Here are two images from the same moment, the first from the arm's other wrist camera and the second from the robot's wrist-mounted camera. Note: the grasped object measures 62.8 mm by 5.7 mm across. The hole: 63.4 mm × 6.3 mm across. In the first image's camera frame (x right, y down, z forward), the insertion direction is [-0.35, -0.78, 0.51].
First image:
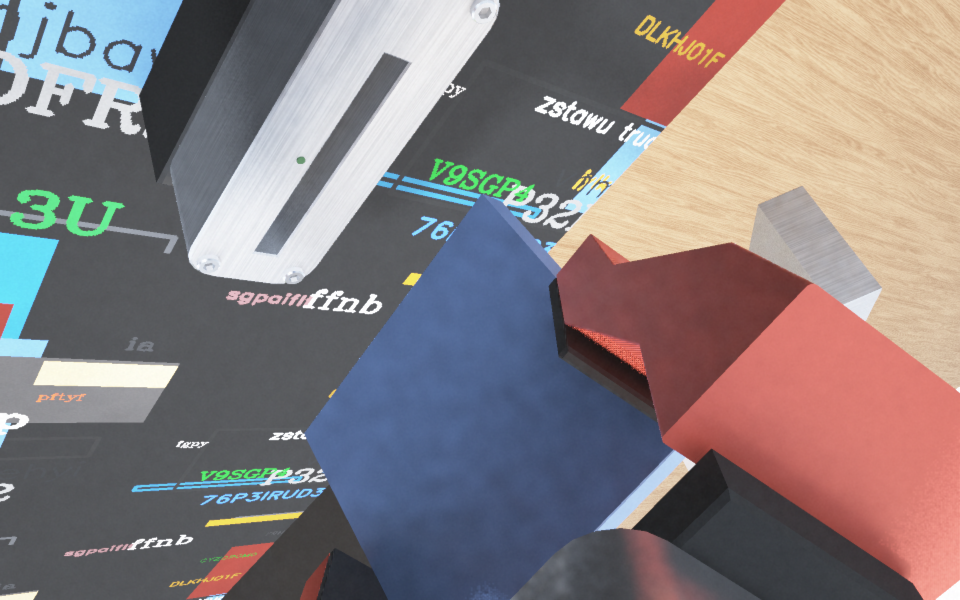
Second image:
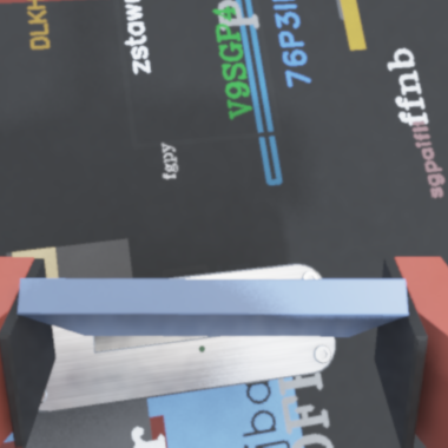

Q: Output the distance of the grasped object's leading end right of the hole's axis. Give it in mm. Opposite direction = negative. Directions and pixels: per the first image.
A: 2.8

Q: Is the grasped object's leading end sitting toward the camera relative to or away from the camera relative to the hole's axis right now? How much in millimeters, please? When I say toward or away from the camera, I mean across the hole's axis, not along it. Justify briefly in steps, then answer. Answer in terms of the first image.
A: Leading end at [397, 323], hole at [325, 165]
Gap along the axis ≈ 48.4 mm
Pushed straight in, it lands at [333, 151]
Its miss has a component of 10.9 px toward the camera
Scale that way ≈ 3.12 px/mm
Offset = 10.9 / 3.12 = 3.5 mm
Answer: Toward, 3.5 mm

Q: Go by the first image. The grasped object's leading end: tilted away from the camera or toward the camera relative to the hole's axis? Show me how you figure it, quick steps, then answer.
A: If it were straight, the grasped object would be seen about 59° from end-on
It's seen about 53° from end-on
Its back end leans 59 - 53 = 6° toward the camera, so its leading end points away from the camera
Answer: Away

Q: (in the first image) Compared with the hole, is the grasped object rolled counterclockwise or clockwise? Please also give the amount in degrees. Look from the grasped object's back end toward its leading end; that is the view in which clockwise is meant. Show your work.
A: Across its leading end, its midline runs from [314, 433] to [491, 196]
Matched to the hole, that would run from [331, 433] to [475, 191]
So it's rolled about 8° clockwise
Answer: Clockwise, 8 degrees

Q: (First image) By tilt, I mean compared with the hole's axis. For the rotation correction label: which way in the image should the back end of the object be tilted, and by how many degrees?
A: Left, 11°

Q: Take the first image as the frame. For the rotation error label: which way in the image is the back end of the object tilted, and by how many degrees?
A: Right, 11°
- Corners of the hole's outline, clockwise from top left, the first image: [384, 54], [409, 63], [277, 256], [254, 252]
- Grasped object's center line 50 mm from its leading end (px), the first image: [536, 532]
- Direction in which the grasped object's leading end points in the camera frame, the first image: [-0.50, -0.65, 0.57]
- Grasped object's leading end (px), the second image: [216, 324]
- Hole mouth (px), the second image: [199, 327]
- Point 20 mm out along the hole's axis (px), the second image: [211, 324]
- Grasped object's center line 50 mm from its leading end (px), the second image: [212, 301]
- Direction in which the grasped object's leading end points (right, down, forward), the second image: [0.03, 0.29, 0.96]
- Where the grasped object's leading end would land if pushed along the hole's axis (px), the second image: [185, 330]
